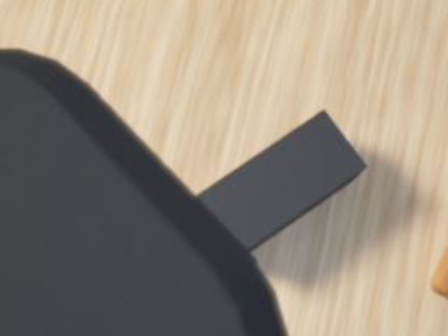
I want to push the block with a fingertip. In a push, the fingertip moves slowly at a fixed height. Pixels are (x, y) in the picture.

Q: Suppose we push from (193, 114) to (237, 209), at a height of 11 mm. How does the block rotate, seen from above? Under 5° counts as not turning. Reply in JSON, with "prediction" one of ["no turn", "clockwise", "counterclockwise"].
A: {"prediction": "counterclockwise"}

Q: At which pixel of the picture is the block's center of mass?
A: (277, 189)
